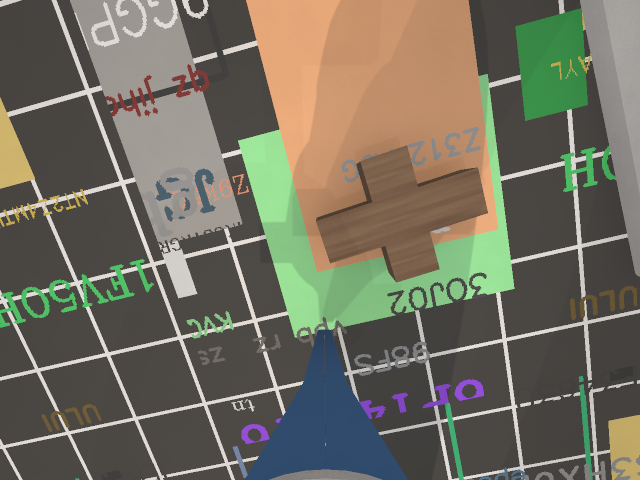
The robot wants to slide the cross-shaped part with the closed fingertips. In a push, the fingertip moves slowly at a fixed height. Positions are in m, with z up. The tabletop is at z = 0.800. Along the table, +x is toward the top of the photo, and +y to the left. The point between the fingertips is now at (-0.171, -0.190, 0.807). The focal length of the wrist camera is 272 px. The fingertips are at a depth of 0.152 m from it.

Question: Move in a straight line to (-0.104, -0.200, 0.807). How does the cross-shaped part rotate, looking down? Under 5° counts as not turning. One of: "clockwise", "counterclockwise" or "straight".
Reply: clockwise
